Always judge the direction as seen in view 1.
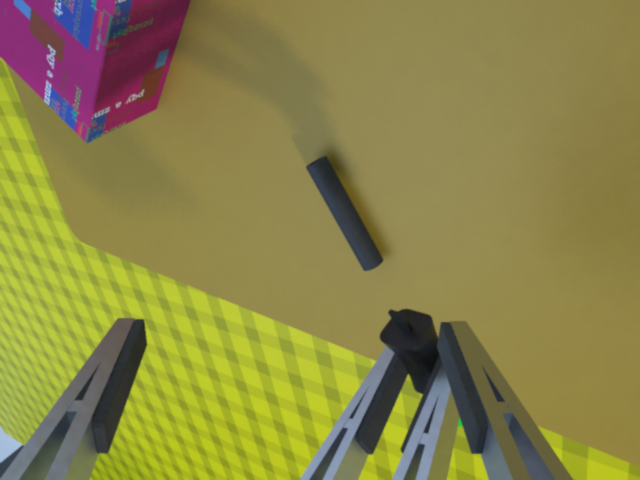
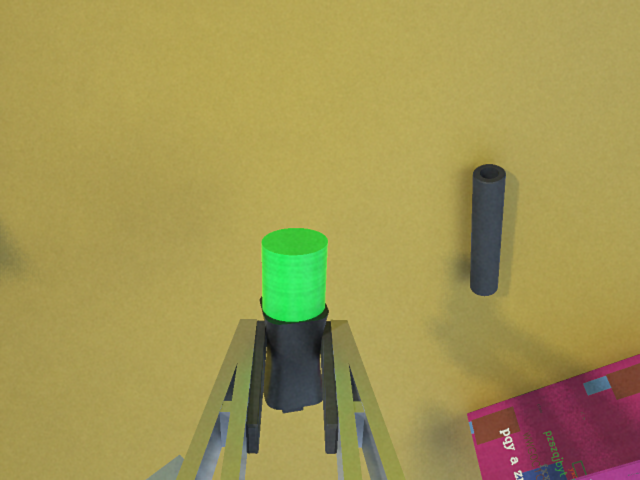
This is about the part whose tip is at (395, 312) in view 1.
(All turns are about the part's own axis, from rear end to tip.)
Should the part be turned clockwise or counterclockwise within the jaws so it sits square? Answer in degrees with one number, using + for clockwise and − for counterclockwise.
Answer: -13
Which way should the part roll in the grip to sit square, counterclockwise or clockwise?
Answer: Counterclockwise
